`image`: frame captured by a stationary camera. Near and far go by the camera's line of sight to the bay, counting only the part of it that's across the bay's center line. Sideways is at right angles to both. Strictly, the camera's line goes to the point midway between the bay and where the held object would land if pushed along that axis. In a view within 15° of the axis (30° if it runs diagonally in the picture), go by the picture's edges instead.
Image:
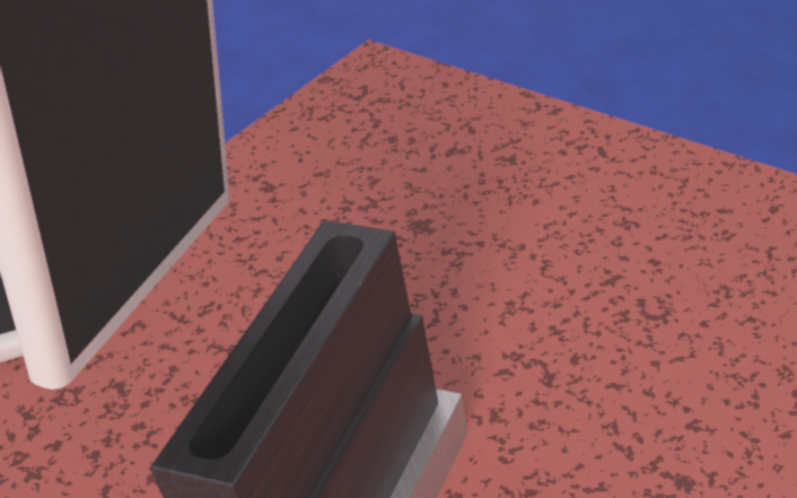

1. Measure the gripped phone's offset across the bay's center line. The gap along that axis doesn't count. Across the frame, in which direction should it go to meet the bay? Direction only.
right

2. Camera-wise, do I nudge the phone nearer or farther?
nearer

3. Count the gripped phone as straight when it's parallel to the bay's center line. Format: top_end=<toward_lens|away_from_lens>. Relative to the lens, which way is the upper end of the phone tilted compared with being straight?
top_end=toward_lens

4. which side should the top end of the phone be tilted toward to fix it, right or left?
left

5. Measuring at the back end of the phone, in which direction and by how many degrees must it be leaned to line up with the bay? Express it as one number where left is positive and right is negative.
+9°
